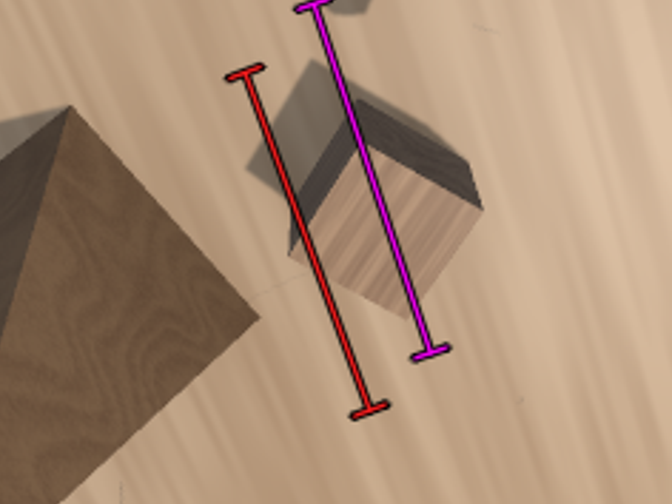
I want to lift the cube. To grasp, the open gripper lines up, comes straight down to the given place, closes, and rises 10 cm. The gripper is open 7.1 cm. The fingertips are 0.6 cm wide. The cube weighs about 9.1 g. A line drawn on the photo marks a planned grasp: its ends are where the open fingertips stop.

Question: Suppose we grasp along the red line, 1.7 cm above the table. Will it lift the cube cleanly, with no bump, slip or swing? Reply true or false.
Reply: false
